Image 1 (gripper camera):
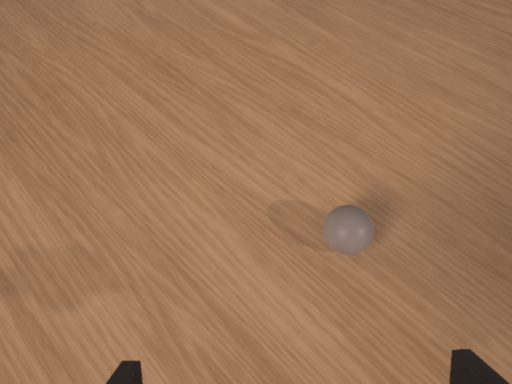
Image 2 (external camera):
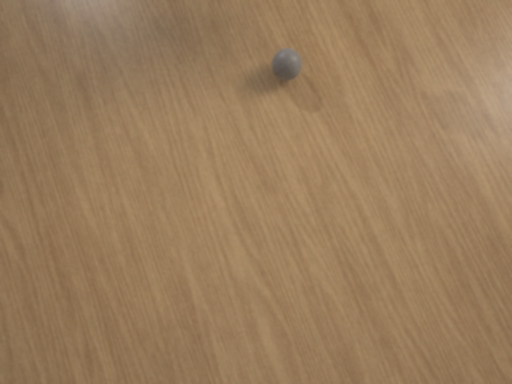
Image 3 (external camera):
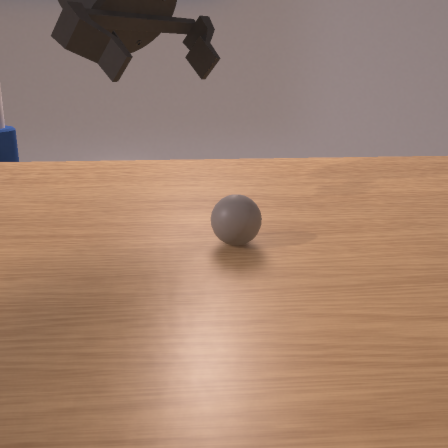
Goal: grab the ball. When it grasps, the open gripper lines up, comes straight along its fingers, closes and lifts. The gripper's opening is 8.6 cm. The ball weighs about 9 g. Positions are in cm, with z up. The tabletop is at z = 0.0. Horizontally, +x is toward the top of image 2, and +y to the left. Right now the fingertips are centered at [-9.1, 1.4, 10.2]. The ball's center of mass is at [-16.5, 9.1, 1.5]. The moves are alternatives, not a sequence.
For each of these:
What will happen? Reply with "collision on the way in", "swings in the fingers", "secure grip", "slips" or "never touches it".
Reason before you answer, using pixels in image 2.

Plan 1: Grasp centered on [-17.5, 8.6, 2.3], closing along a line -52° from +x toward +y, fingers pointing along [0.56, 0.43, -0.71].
Open fingertips: [257, 95] and [326, 45]
Their height above the table: 2.3 cm
Way in: clear.
The fingers overlap it by 0.2 cm from their tips.
They meet a corner or a slope.
That's too steep for friction to hold.
Answer: slips

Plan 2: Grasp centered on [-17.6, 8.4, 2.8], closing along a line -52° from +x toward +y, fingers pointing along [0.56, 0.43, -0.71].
Open fingertips: [260, 93] and [330, 41]
Their height above the table: 2.8 cm
Way in: clear.
Between the pads: nothing. They close 0.3 cm short of it.
Answer: never touches it

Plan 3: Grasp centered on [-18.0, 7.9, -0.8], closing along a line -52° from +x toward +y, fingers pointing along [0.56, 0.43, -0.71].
Open fingertips: [265, 112] and [327, 65]
Their height above the table: -0.8 cm
Way in: a finger hits the table at [275, 129].
Answer: collision on the way in
